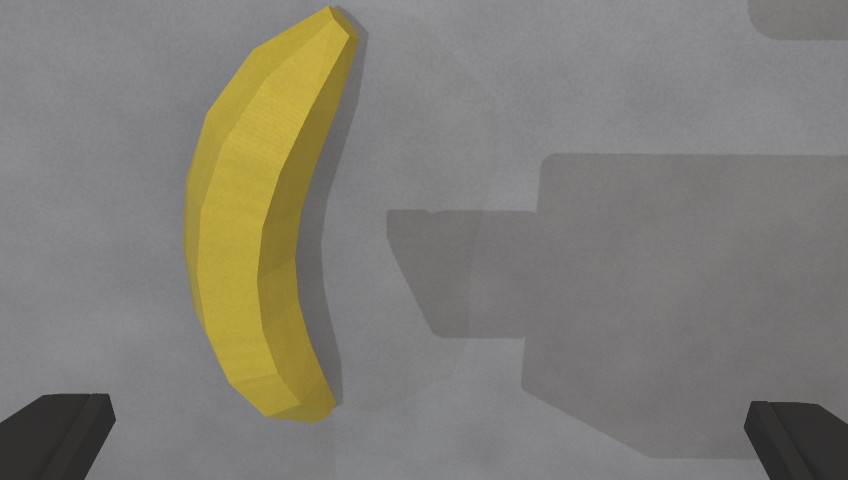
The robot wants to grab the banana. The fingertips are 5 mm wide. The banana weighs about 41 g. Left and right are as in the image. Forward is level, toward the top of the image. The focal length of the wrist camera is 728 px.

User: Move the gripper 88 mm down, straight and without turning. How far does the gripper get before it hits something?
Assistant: About 70 mm
